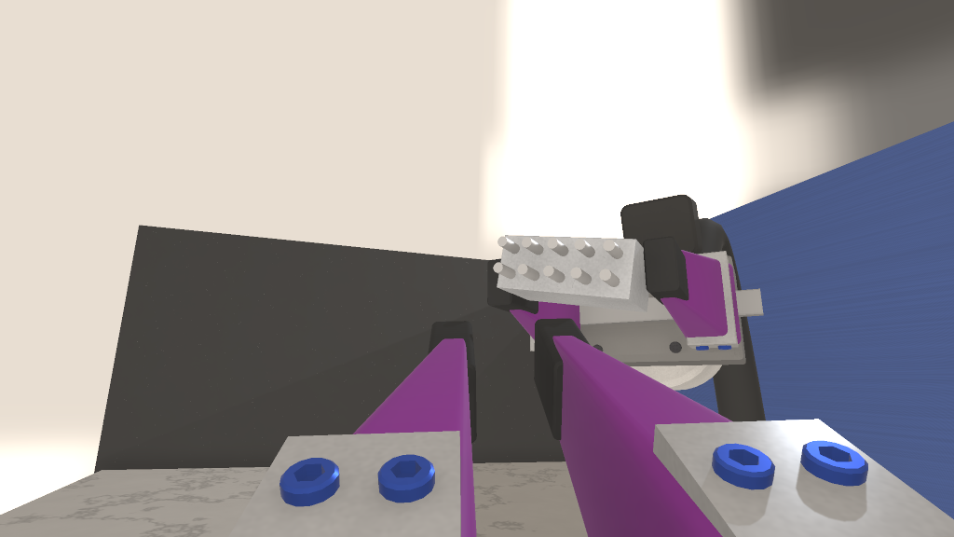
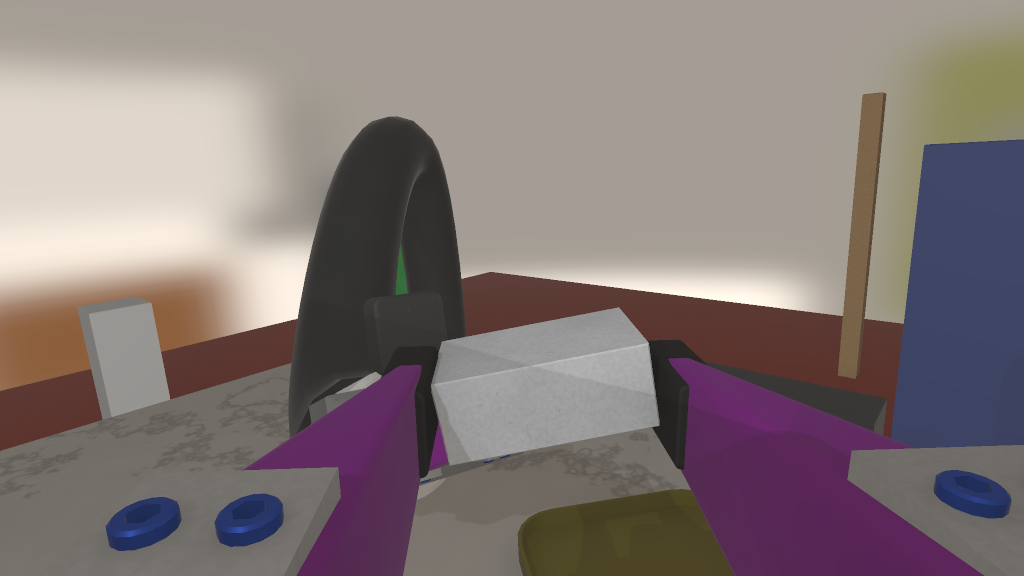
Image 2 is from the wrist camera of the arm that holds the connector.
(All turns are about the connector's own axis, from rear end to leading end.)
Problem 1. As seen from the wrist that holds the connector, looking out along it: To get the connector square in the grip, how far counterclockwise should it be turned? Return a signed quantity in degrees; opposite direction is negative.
-10
